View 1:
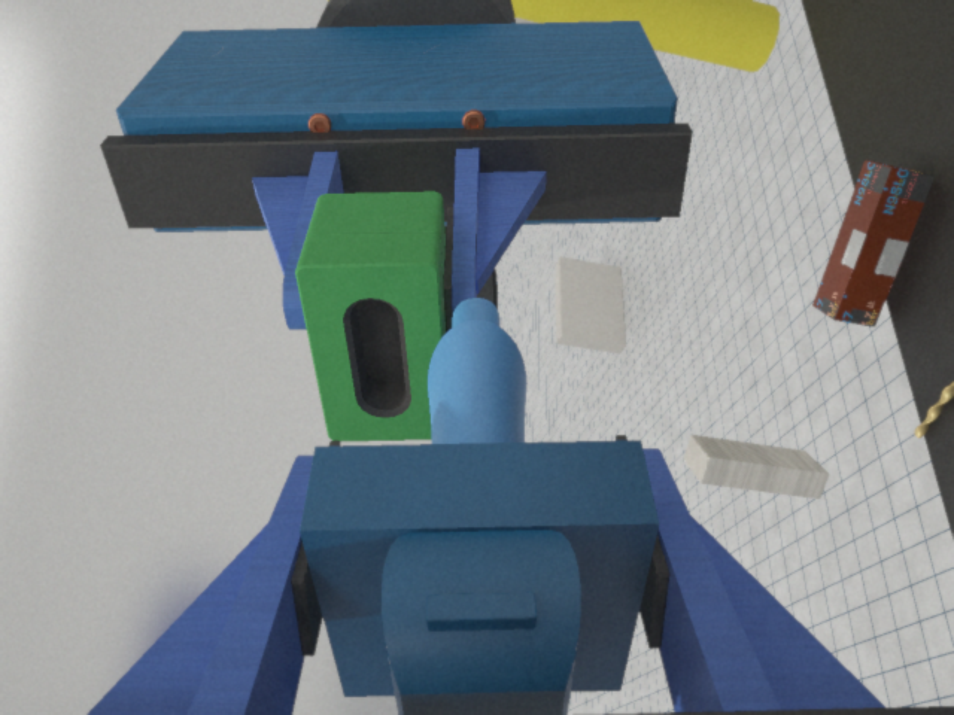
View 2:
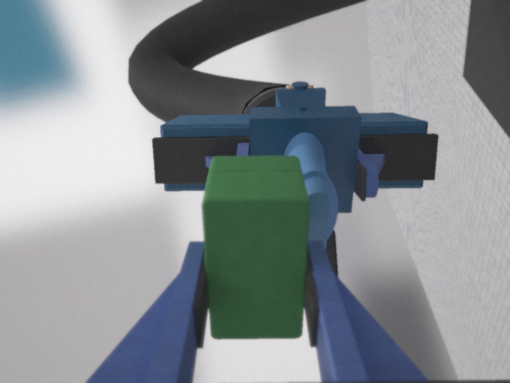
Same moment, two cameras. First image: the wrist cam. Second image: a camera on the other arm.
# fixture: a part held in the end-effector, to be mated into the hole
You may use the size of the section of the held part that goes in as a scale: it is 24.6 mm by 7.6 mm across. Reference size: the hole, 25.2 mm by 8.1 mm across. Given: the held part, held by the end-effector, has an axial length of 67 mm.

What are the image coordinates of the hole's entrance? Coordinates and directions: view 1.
(378, 361)
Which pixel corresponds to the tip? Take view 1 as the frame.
(476, 352)
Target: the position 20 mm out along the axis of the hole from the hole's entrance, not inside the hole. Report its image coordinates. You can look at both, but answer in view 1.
(366, 444)
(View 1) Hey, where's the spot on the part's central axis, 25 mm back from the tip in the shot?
(478, 467)
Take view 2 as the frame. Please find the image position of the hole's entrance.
(255, 221)
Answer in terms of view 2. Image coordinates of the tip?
(315, 227)
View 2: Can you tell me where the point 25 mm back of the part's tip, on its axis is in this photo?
(306, 185)
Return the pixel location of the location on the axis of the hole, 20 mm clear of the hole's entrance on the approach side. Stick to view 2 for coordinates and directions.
(255, 189)
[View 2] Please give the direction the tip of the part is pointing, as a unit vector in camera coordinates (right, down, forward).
[0.00, 0.49, -0.87]
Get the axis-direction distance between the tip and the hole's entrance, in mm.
2.7
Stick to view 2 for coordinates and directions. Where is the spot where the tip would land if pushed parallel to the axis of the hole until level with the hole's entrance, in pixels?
(316, 232)
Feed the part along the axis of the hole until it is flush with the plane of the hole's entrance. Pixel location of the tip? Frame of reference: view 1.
(476, 342)
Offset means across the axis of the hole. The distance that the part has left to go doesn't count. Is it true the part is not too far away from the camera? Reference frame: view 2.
No
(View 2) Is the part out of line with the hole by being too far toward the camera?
No
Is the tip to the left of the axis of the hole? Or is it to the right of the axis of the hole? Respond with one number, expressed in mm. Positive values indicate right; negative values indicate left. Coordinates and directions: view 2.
+16.5
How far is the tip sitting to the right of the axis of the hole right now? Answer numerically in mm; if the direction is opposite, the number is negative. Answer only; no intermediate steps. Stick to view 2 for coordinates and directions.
+16.5
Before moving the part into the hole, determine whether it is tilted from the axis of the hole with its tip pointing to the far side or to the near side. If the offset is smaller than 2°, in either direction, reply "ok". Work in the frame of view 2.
far side
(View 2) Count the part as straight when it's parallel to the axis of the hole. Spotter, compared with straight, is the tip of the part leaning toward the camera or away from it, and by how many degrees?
Away from the camera, 3°
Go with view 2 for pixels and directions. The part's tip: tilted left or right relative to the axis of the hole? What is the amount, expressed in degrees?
1° left
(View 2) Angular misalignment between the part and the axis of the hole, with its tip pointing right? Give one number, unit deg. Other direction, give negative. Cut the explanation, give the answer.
-1
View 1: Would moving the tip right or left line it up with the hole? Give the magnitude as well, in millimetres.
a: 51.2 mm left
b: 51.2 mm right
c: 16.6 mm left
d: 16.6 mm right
c
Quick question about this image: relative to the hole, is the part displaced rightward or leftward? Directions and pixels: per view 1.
It's displaced rightward.
